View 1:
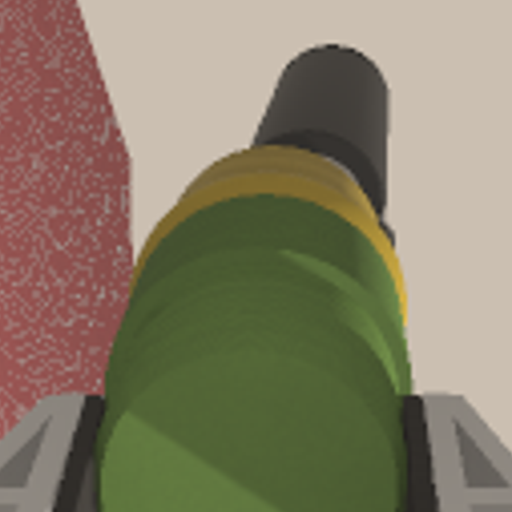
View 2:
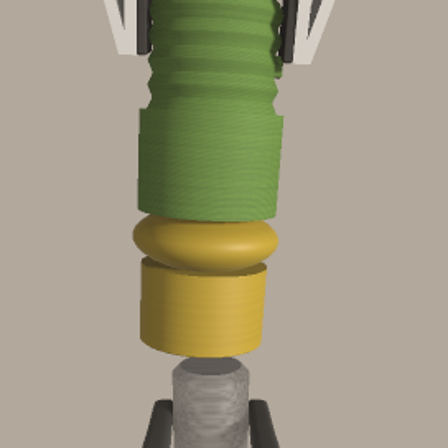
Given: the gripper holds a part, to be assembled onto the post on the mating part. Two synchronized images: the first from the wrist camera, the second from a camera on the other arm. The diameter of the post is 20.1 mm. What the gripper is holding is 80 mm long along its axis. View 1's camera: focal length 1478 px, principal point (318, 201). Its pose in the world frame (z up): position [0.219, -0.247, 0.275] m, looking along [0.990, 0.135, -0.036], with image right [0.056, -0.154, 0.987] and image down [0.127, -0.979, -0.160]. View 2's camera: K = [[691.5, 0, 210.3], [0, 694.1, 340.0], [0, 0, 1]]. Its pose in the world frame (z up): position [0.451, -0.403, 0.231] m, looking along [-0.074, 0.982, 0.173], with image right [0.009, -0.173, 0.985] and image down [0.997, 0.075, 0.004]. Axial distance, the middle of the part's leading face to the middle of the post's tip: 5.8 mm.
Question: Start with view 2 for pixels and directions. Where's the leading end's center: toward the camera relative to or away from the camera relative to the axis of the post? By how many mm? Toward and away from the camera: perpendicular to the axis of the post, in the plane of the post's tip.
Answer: 4.4 mm away
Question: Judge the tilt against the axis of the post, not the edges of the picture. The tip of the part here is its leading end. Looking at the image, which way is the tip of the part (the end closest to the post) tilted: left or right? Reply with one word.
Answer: left
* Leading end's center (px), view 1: (273, 250)
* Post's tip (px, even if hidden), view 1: (294, 267)
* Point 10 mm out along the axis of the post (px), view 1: (290, 287)
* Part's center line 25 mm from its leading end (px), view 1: (268, 304)
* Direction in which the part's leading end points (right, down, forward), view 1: [0.00, -0.25, 0.97]
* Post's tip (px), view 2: (210, 364)
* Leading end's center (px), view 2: (200, 338)
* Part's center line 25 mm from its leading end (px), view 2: (205, 243)
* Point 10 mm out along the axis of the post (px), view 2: (210, 327)
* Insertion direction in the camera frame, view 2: [0.00, 0.95, 0.30]
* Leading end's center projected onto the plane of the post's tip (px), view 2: (200, 358)
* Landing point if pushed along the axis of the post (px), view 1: (276, 239)
